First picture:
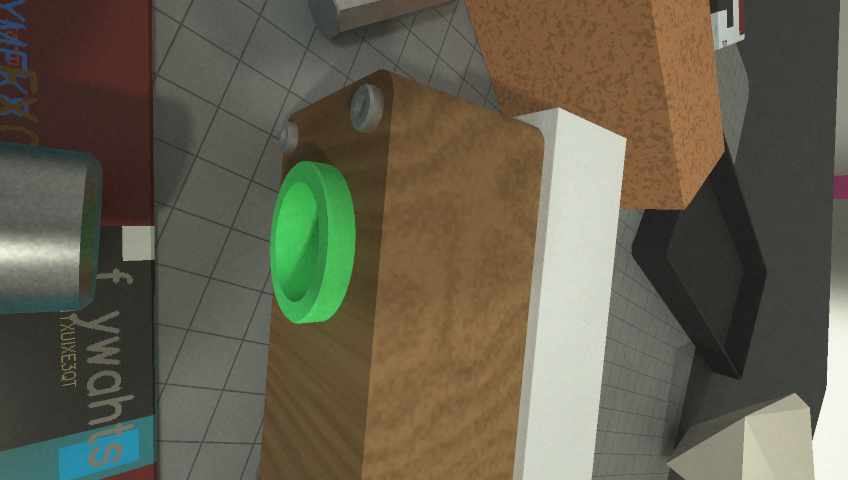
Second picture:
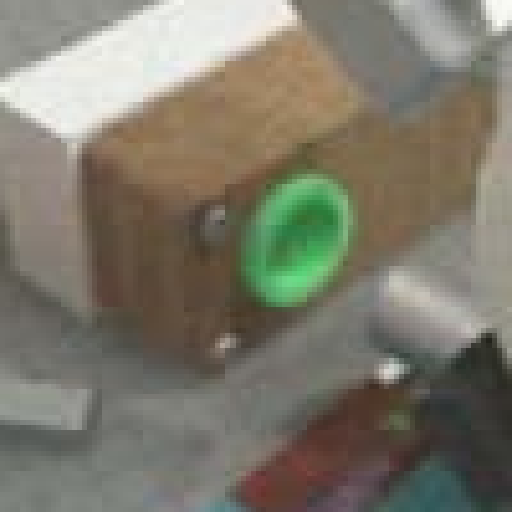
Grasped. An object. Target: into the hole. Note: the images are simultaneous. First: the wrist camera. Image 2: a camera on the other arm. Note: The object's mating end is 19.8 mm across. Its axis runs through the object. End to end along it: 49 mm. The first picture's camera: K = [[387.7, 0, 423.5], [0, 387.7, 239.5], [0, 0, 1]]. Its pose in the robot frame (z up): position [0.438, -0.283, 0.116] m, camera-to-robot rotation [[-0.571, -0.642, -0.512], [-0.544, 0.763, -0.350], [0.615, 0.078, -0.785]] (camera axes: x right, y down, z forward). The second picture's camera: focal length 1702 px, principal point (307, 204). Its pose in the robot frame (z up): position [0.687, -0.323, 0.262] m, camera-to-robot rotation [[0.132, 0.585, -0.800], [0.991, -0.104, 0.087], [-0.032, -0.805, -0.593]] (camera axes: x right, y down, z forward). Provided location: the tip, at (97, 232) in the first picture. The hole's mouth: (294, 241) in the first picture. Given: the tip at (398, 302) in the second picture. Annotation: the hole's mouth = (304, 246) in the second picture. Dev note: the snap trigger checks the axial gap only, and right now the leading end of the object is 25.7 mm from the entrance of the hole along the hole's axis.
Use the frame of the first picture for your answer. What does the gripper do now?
It's lined up and straight, so guide it straight in.
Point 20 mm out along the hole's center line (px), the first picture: (151, 234)
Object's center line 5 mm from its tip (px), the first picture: (43, 229)
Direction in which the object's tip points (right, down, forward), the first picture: [0.78, 0.05, 0.62]
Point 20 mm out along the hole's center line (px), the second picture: (376, 289)
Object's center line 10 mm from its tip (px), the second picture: (436, 325)
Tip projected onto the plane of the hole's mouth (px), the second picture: (304, 246)
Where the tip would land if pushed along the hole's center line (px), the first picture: (294, 241)
